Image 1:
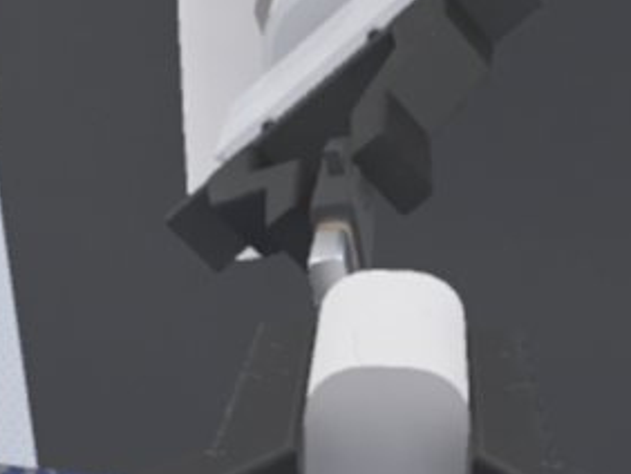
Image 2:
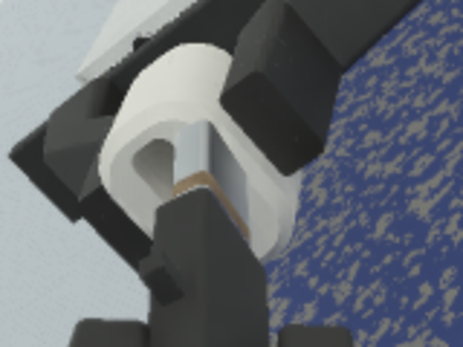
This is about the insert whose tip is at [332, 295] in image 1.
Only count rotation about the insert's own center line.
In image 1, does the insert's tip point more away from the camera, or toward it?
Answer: toward
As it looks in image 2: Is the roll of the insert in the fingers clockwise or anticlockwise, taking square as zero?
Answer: anticlockwise
